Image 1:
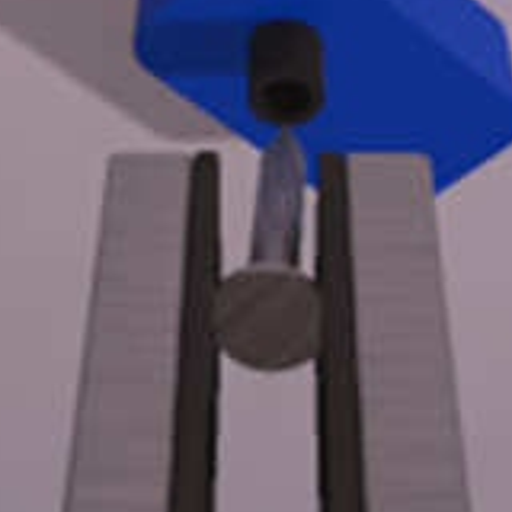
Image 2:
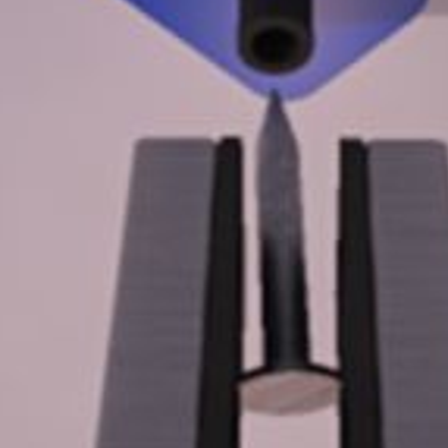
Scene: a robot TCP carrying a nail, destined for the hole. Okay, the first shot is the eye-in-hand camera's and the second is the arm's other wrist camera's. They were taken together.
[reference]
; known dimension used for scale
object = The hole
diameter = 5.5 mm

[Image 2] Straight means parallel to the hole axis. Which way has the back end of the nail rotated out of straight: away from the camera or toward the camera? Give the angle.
Away from the camera, 14°

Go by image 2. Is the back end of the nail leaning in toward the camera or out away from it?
away

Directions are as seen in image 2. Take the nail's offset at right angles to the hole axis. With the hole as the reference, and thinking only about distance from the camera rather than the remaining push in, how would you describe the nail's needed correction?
Closer to the camera

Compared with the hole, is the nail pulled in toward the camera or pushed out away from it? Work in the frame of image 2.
Pushed out

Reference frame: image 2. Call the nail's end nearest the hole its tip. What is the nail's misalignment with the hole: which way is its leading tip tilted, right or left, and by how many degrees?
Left, 3 degrees

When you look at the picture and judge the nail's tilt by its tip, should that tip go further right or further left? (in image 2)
The tip should go further right.
